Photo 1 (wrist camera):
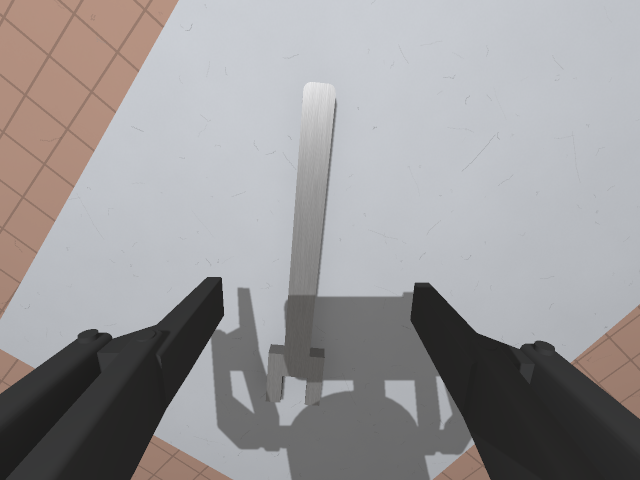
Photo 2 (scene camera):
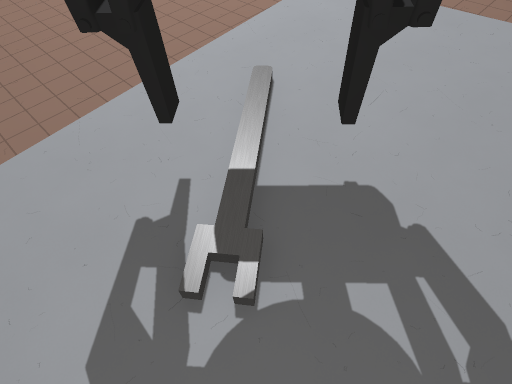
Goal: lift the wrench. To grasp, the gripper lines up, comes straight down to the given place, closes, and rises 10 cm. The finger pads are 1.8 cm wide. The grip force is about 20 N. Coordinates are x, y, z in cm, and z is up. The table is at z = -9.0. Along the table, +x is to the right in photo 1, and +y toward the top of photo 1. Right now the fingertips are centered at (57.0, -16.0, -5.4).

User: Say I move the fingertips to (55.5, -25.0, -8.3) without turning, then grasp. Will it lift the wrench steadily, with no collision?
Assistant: No
